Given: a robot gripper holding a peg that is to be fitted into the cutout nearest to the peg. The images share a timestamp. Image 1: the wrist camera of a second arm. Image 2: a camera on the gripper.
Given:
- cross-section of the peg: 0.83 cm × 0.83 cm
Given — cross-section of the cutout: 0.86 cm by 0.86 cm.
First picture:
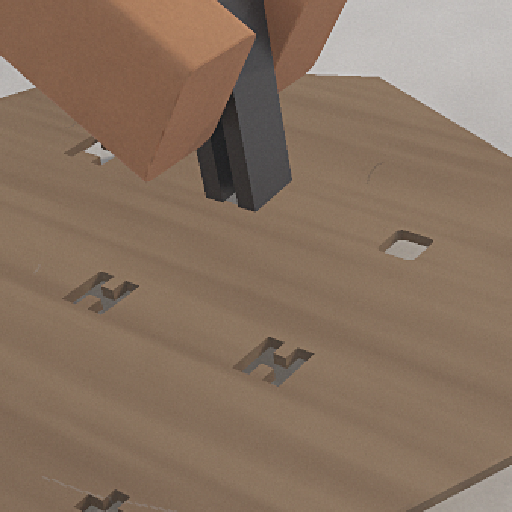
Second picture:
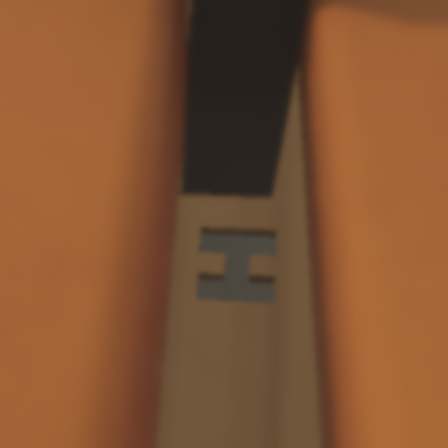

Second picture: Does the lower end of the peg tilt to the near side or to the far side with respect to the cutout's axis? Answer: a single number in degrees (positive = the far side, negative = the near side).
0

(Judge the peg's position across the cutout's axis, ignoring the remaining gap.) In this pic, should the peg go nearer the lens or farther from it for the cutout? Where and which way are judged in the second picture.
Farther

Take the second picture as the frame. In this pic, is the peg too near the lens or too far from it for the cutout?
Too near

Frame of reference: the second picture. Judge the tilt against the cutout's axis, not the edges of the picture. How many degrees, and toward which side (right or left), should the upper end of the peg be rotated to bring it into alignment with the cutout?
3° to the left

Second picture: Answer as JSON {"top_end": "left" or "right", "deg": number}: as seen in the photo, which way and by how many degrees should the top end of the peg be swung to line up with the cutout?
{"top_end": "left", "deg": 3}

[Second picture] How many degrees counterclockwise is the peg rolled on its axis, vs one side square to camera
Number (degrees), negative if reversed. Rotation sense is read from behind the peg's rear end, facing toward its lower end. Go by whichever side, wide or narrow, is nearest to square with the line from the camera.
5

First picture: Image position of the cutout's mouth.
[273, 360]

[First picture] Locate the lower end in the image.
[249, 189]

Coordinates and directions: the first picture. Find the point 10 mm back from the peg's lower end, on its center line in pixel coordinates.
[237, 125]

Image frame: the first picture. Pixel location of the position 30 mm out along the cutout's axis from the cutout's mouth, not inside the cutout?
[249, 183]

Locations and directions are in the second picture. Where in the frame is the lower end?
[227, 155]

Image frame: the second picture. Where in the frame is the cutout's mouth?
[237, 264]

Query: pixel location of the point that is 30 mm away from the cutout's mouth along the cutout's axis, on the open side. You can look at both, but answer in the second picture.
[237, 137]

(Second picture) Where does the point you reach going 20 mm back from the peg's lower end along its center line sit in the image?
[240, 43]

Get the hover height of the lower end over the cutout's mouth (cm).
2.84 cm

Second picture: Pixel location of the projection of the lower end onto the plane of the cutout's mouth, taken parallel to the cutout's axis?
[228, 272]

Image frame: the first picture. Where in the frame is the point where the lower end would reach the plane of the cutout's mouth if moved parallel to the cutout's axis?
[271, 355]
